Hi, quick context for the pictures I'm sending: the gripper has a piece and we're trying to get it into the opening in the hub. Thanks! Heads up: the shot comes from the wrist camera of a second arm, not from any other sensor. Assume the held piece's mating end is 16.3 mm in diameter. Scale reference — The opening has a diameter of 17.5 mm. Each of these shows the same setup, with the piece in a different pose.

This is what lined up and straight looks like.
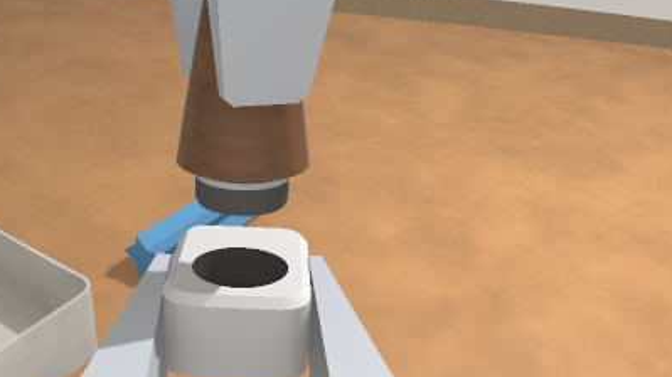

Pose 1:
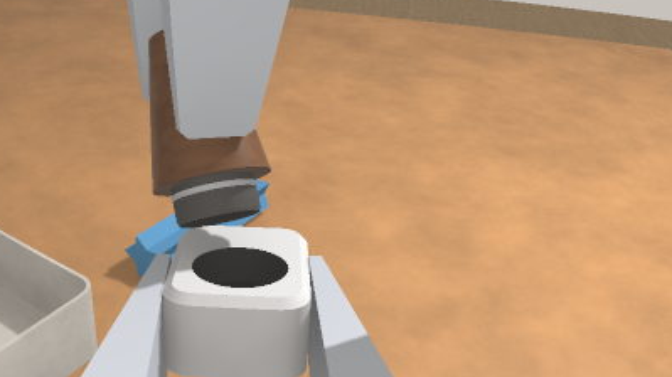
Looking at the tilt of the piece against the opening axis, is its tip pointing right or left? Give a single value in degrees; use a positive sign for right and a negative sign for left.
13
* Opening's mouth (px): (240, 266)
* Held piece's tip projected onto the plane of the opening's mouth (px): (219, 247)
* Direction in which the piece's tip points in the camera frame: [0.22, 0.94, -0.28]

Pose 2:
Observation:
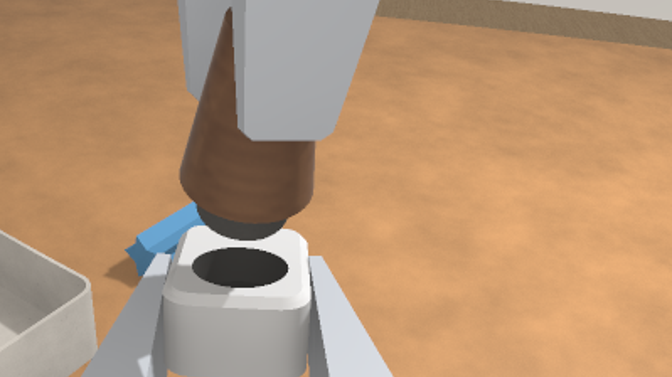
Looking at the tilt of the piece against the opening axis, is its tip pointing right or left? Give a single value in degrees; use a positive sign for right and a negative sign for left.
-6
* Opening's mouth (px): (240, 266)
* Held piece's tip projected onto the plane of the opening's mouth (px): (240, 267)
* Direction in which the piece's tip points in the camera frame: [-0.15, 0.87, 0.48]

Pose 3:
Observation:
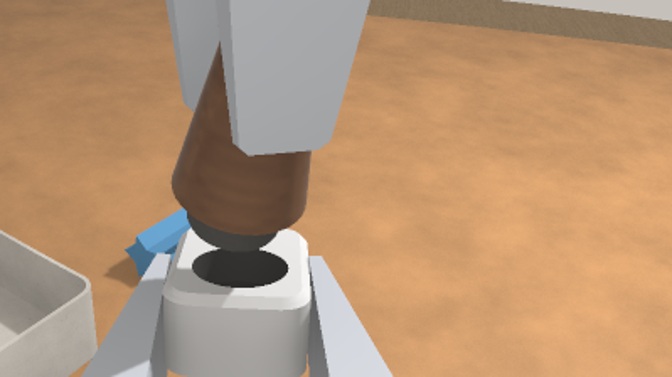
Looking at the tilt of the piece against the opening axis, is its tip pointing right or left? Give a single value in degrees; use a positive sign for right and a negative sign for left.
-9
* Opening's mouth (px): (240, 266)
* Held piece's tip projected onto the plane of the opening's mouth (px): (231, 272)
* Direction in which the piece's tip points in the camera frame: [-0.20, 0.86, 0.47]

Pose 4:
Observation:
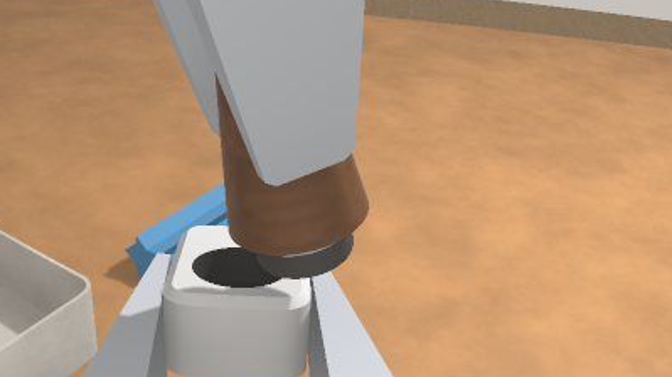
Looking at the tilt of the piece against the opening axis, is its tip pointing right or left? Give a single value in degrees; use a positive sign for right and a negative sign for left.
13
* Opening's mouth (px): (240, 266)
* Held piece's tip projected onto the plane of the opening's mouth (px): (303, 293)
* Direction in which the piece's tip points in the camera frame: [0.19, 0.92, 0.33]

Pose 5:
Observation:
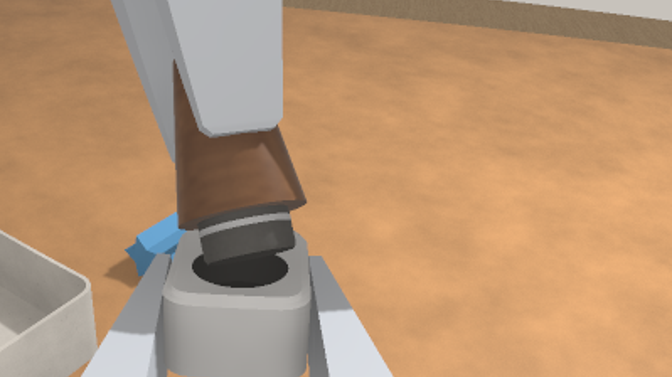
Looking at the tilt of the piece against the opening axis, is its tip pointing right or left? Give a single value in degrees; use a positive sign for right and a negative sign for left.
13
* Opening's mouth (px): (240, 266)
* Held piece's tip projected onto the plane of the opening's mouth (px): (250, 277)
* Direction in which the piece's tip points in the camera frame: [0.21, 0.93, -0.30]

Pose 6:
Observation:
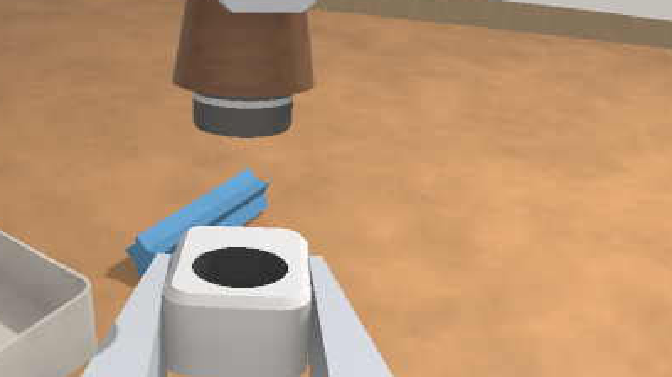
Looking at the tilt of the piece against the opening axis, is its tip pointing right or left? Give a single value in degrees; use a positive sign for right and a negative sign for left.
0
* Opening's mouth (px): (240, 266)
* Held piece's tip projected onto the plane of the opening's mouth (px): (238, 279)
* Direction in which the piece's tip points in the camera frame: [-0.04, 0.98, 0.18]

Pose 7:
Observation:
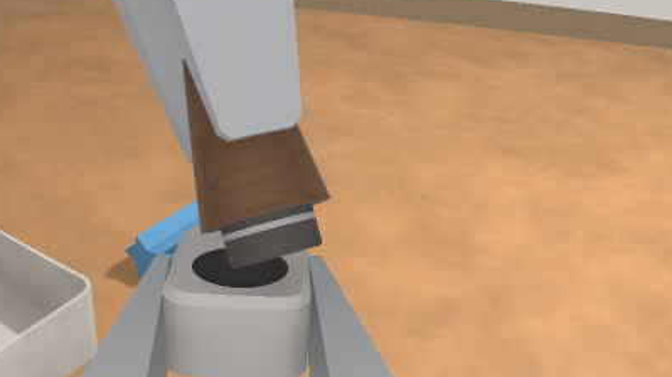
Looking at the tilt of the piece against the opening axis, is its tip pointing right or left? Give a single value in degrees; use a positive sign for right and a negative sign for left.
17
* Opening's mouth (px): (240, 266)
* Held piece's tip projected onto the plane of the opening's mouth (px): (276, 284)
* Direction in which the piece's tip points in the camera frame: [0.27, 0.94, -0.23]
